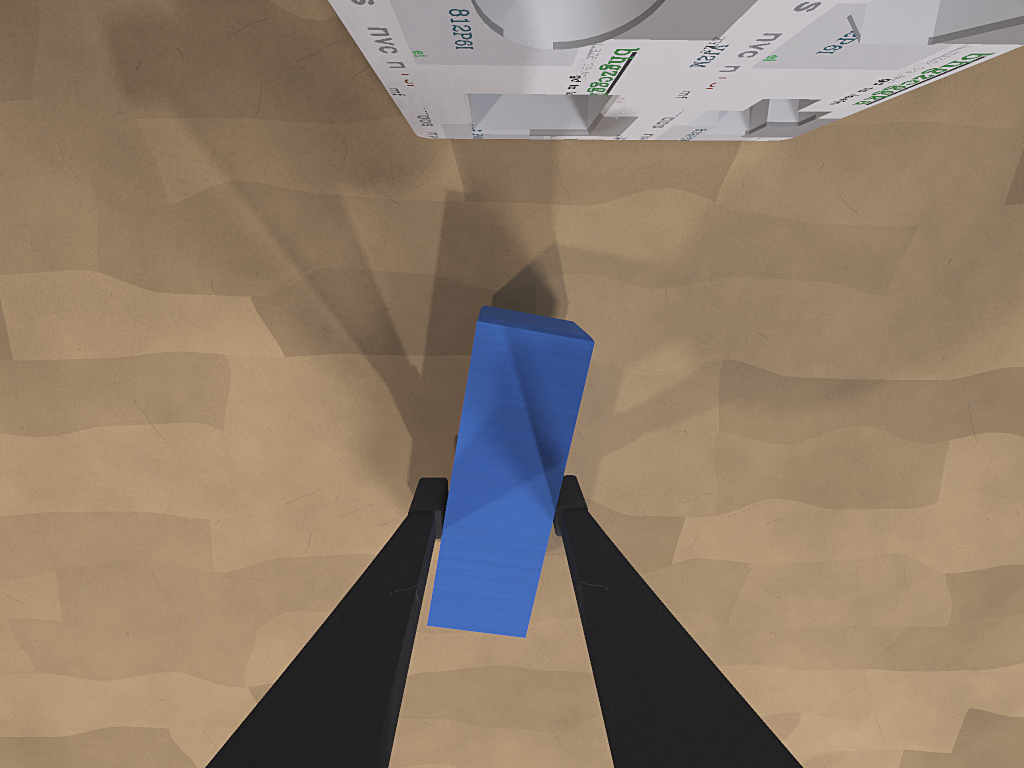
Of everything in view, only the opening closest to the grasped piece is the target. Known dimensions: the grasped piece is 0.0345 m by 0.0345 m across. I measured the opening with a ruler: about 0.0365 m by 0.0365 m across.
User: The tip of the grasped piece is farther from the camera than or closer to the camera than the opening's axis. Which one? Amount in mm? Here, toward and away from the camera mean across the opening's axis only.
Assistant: Farther, 2.1 mm
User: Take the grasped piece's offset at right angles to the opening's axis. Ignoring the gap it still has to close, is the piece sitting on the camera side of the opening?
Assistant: No
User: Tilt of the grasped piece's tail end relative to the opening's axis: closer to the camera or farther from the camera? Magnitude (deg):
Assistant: Closer, 0.6°
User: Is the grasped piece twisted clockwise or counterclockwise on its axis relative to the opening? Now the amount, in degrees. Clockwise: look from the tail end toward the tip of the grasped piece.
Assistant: 0.0°
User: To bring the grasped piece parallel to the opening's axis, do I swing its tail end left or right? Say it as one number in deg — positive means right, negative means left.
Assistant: 10.5
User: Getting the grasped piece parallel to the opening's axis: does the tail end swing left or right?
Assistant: Right
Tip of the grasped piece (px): (532, 319)
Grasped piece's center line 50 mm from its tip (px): (505, 460)
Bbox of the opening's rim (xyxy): [466, 94, 615, 134]
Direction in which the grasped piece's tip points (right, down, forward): [0.18, -0.95, -0.26]
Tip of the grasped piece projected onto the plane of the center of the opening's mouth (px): (534, 119)
